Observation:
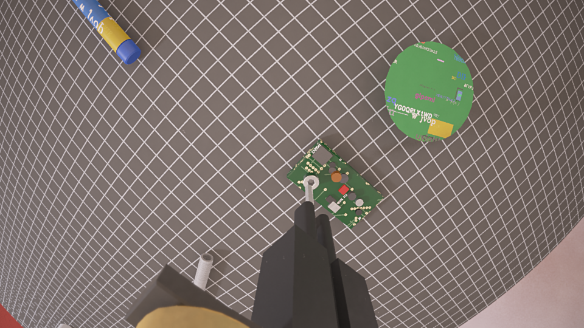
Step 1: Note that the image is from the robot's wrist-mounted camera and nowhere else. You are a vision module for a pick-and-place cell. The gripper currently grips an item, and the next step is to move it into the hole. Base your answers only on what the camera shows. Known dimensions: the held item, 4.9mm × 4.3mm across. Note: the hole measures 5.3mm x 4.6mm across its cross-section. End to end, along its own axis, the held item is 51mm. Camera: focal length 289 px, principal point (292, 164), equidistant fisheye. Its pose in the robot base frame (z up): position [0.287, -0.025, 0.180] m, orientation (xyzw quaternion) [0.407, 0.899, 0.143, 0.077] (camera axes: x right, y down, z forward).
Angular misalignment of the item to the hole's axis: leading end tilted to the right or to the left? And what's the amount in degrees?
0°
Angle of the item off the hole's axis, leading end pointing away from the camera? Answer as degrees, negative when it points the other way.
0
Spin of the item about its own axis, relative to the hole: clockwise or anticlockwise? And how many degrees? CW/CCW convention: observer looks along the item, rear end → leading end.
Unclear from this view: probably between 31° clockwise and 6° anticlockwise. A closer look or another angle would help.
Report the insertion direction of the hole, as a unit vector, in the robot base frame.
[0.00, 0.00, -1.00]
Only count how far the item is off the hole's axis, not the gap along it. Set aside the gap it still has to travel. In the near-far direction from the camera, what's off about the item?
It's too near the camera.
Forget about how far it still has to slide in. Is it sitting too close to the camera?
Yes
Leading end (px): (308, 187)
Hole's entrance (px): (311, 182)
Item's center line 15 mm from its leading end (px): (309, 197)
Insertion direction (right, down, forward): [0.02, -0.32, 0.95]
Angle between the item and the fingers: 1°
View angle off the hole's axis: 23°
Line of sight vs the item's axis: 24°
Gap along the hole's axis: 12 mm
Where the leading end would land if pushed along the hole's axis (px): (308, 180)
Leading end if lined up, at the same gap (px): (311, 190)
